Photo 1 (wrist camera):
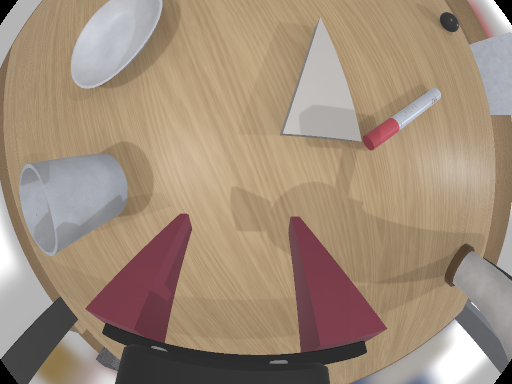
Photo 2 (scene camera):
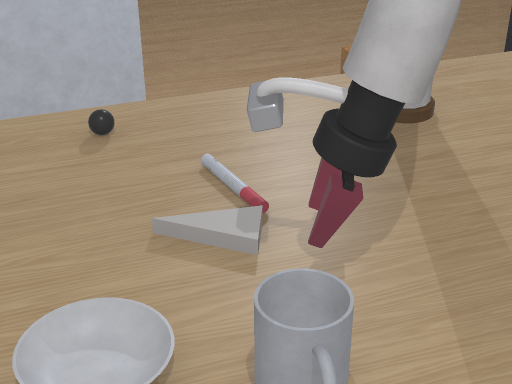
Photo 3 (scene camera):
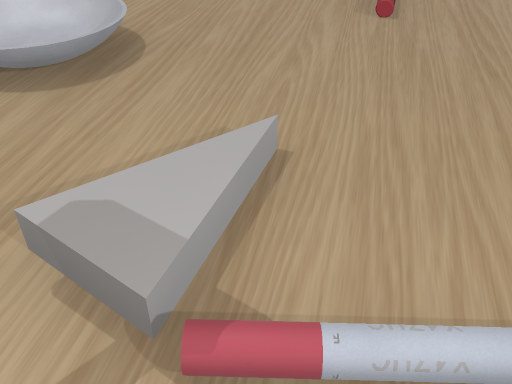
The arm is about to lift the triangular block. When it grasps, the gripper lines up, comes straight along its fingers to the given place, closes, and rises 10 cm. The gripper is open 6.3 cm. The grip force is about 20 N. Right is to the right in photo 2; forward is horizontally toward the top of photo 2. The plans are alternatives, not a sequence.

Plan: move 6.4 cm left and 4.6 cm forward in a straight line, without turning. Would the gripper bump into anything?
No.

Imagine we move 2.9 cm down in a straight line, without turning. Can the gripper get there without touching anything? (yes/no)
yes

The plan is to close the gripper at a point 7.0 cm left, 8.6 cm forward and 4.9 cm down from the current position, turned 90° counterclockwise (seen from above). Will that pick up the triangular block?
No

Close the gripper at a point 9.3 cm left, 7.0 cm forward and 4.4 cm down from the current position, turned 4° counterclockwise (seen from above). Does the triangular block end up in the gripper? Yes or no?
Yes

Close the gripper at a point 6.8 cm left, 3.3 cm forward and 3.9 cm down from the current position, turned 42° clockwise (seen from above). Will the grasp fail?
Yes.

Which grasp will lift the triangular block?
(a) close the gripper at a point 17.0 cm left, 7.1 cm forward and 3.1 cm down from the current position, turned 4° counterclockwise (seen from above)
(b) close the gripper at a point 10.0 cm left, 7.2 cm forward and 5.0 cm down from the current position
(b)

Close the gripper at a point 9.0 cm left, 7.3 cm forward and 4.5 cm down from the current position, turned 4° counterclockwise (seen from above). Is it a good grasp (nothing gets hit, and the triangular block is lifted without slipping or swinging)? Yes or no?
Yes

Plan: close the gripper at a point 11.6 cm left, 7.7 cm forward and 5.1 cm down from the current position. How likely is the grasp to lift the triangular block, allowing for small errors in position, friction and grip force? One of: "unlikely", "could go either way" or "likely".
likely

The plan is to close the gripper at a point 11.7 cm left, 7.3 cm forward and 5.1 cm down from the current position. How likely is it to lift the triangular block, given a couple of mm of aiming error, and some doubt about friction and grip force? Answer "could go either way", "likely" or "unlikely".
likely

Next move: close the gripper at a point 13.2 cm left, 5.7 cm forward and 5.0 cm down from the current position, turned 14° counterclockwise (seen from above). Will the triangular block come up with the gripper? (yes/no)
yes
